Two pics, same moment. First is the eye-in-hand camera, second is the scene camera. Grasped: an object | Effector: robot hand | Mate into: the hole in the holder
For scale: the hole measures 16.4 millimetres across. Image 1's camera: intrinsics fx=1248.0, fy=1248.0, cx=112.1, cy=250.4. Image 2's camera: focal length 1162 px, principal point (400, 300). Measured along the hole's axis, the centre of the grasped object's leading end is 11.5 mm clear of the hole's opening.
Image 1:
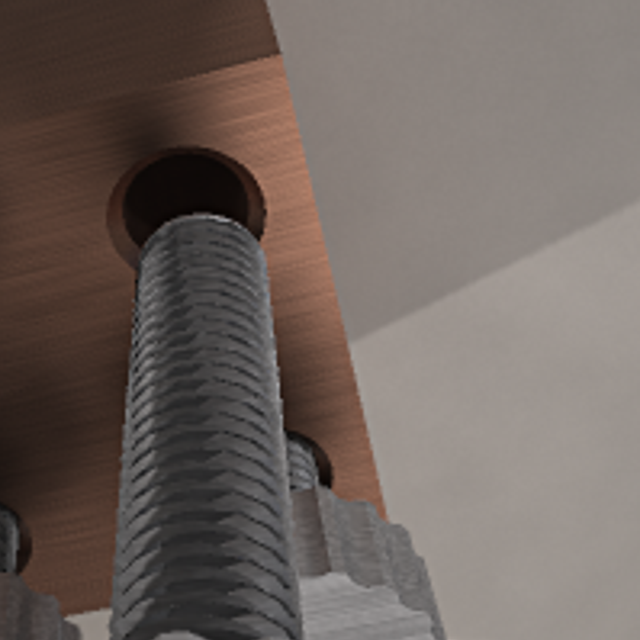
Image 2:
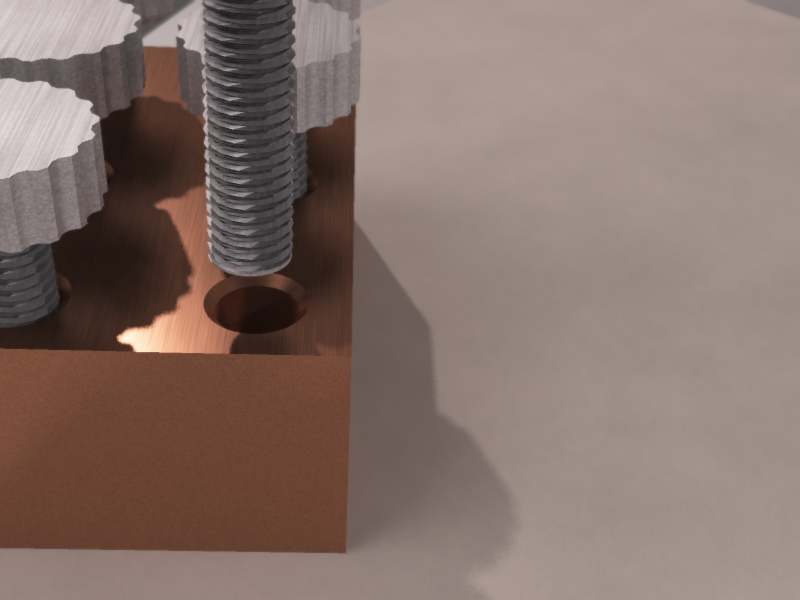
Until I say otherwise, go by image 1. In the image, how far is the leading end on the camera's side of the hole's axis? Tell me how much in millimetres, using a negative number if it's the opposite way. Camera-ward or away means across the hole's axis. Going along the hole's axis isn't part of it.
-0.5
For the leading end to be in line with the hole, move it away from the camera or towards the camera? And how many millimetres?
Towards, 0.5 mm
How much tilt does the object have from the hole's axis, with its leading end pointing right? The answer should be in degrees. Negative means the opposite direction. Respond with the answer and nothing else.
3
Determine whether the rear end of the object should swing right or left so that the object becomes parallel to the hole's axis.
Right
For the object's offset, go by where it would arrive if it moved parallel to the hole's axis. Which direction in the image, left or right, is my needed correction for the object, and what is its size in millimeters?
Left, 1.3 mm
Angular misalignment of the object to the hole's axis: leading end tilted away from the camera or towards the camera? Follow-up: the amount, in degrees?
0°
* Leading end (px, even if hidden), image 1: (201, 268)
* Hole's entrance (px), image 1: (186, 218)
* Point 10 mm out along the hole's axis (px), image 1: (189, 258)
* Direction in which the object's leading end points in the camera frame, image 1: [0.05, -0.52, 0.86]
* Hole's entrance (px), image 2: (256, 301)
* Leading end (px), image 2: (250, 256)
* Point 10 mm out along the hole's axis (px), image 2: (255, 259)
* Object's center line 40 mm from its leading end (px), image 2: (248, 53)
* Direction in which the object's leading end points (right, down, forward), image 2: [-0.06, 0.83, 0.55]
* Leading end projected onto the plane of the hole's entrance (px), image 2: (252, 305)
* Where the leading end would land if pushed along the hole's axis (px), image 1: (196, 220)
